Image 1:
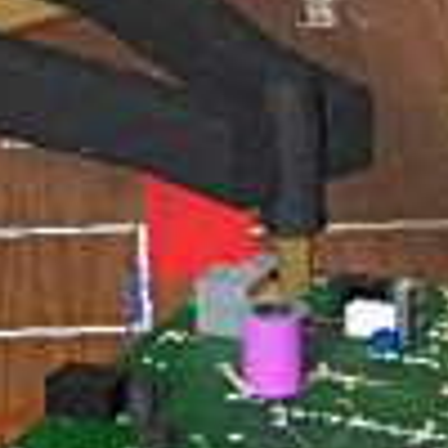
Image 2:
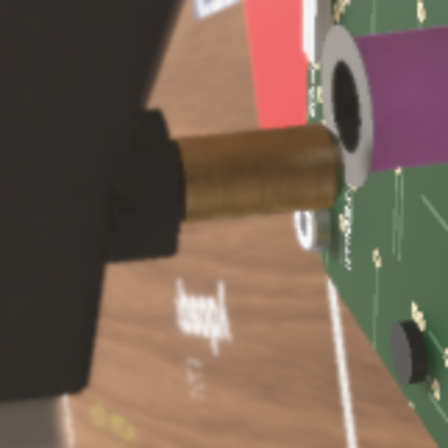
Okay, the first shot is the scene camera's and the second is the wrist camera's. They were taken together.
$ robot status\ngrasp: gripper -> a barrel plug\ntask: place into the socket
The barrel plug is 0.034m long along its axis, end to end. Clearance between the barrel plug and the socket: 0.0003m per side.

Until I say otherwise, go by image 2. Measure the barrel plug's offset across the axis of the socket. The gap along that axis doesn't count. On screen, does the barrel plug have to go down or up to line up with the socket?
Up

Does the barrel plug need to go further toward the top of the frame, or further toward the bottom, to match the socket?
Further toward the top

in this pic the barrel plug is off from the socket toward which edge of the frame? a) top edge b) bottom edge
b

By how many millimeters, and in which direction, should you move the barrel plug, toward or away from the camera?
1.4 mm away from the camera

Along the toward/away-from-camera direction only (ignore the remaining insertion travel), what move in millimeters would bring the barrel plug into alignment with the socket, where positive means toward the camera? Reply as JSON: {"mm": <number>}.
{"mm": -1.4}
